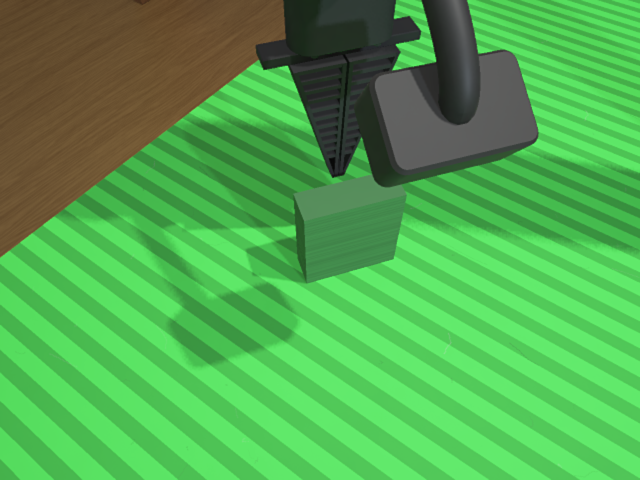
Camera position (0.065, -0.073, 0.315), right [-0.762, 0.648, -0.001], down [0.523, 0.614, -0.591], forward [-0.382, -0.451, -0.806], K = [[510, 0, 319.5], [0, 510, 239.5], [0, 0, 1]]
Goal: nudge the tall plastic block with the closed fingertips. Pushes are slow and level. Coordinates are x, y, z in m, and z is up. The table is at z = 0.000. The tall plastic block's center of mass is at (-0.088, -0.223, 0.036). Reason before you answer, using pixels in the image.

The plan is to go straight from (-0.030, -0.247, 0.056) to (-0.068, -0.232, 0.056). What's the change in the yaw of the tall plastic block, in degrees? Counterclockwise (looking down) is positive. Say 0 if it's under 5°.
Center of mass: (347, 229)
Path: (256, 235) to (317, 219)
The line of the push goes through the center of mass.
That leaves almost no lever to turn it.
Answer: 0
